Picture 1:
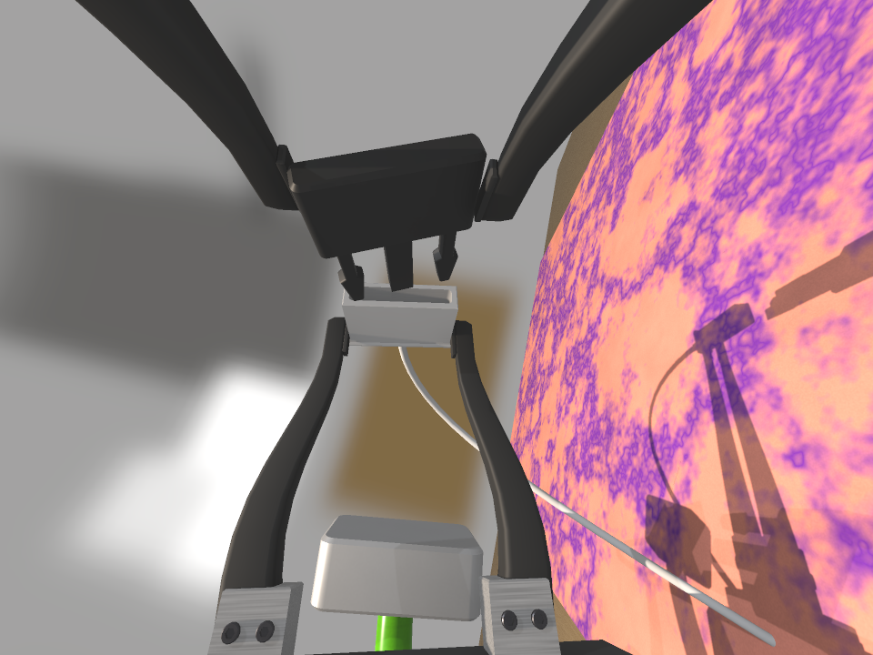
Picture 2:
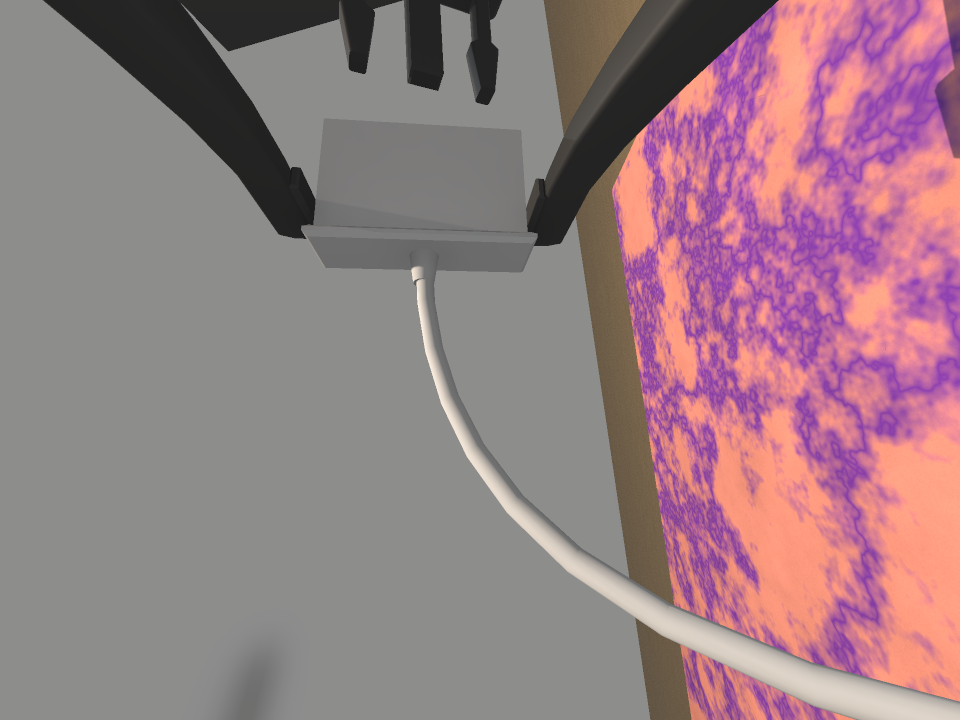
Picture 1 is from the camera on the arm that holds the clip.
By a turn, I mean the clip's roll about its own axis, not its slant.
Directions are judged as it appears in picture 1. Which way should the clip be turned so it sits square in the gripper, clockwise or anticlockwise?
Clockwise
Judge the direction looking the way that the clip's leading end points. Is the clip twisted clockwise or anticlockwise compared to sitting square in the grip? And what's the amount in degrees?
15° anticlockwise
